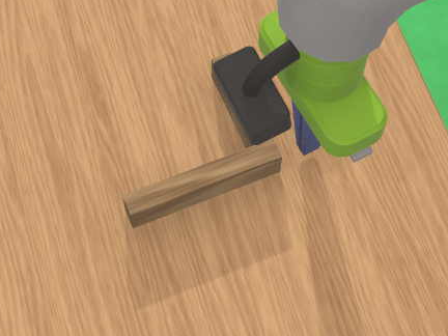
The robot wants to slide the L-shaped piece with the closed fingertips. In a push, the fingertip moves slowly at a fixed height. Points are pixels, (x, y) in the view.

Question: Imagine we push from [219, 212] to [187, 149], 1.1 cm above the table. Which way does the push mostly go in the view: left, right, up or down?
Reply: up

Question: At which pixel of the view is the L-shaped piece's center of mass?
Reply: [218, 151]

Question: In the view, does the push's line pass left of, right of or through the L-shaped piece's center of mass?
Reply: Left of it

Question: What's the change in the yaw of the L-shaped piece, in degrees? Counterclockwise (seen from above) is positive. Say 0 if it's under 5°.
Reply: -24
